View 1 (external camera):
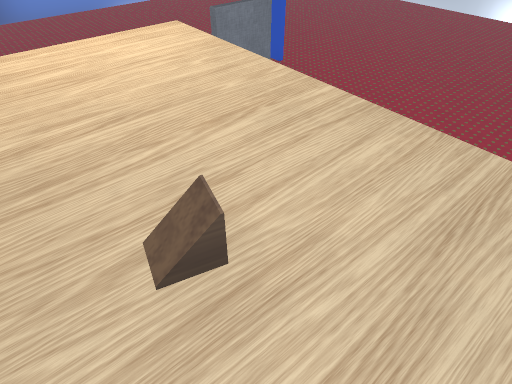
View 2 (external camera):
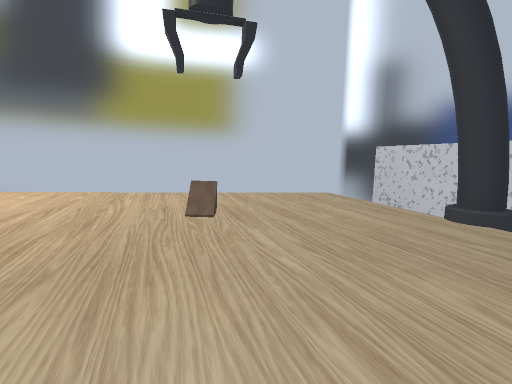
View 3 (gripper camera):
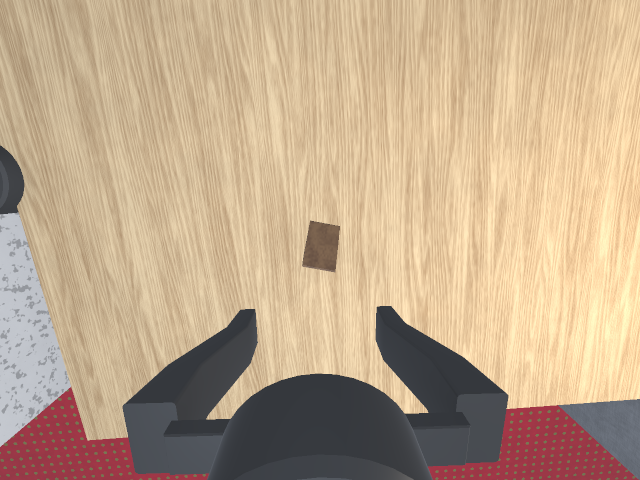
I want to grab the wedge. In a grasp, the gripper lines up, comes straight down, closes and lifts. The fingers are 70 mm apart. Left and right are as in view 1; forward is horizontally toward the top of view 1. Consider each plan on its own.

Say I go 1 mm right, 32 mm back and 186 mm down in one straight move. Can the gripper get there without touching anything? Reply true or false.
false

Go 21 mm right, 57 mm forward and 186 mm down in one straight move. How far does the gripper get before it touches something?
All the way

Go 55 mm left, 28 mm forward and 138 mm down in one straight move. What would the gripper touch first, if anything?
Nothing

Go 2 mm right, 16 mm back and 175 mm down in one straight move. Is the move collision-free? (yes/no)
no

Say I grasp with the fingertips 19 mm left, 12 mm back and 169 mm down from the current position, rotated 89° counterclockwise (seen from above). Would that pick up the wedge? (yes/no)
no

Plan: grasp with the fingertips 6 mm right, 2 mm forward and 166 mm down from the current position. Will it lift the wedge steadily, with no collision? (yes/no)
yes
